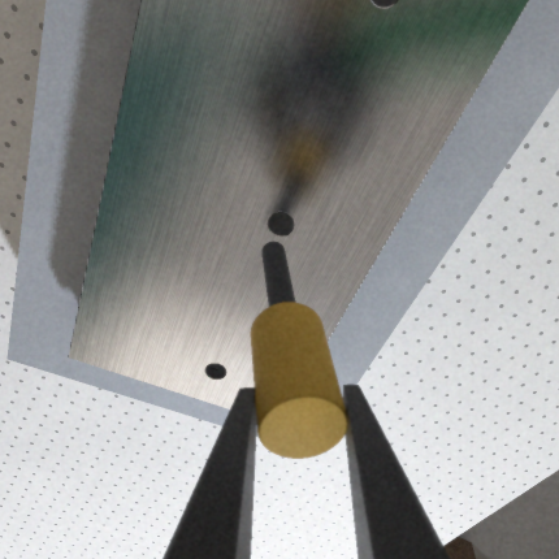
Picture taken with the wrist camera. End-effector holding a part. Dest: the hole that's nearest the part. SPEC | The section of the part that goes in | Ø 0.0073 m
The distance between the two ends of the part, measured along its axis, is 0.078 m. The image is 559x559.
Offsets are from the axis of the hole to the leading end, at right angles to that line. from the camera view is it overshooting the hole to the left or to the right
to the left
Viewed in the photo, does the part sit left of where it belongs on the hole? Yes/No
Yes
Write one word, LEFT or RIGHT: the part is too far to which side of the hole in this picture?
LEFT
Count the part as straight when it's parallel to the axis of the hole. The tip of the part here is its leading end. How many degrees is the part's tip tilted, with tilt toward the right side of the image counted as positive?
-7.5°
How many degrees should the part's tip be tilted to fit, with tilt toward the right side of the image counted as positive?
7.5°
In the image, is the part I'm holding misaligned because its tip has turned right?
No
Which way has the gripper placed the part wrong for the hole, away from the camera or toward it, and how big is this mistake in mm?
Away from the camera, 4.6 mm.
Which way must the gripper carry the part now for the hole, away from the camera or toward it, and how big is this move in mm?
Toward the camera, 4.6 mm.
